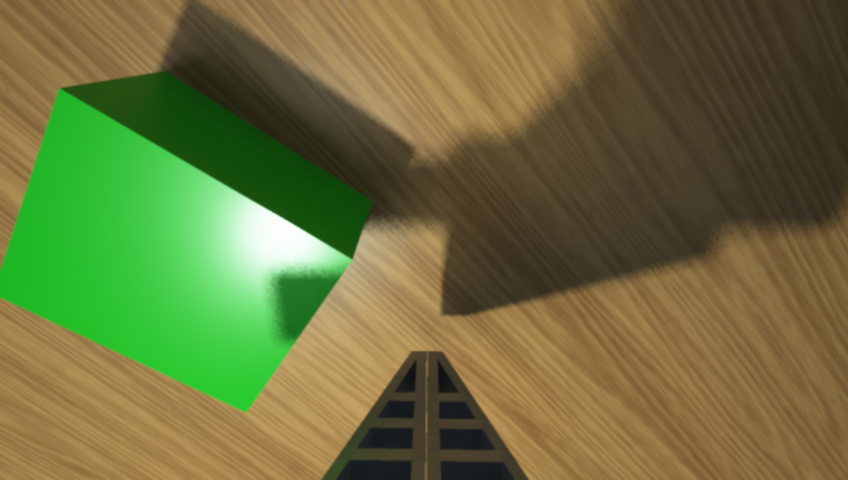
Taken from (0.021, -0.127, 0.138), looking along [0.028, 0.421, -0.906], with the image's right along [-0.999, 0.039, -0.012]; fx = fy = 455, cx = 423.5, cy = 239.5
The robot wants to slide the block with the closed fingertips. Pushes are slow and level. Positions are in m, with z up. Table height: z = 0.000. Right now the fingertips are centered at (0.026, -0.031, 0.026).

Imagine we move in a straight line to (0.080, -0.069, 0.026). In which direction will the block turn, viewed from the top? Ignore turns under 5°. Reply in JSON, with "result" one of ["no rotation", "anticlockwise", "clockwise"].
{"result": "no rotation"}

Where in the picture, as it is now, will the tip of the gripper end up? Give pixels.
(227, 267)

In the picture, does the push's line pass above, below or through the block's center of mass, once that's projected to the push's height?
Through it

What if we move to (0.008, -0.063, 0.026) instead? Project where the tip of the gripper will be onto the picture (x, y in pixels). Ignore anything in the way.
(485, 278)

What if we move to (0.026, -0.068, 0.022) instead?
(422, 257)

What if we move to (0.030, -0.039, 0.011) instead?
(414, 319)
